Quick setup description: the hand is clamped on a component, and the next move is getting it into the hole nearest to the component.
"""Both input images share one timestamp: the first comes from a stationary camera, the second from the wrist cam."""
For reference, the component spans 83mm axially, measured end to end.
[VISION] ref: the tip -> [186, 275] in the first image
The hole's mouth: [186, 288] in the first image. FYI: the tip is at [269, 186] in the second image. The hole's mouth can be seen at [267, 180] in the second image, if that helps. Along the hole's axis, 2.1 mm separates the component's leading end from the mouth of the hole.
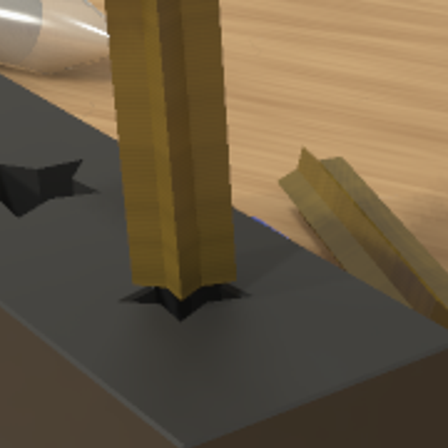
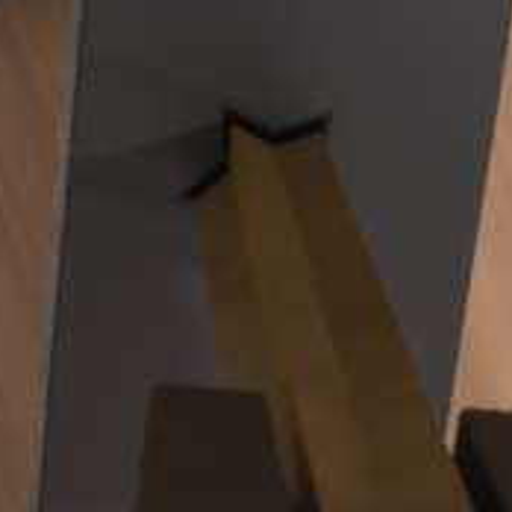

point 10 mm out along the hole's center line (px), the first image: [180, 223]
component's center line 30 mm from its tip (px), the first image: [169, 68]
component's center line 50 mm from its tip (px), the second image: [334, 426]
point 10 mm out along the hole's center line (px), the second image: [277, 215]
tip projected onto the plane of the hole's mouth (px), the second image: [267, 179]
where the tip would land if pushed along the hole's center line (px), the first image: [187, 288]

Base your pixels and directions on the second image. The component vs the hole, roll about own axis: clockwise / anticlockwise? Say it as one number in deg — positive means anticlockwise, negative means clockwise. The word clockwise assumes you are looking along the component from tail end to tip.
0
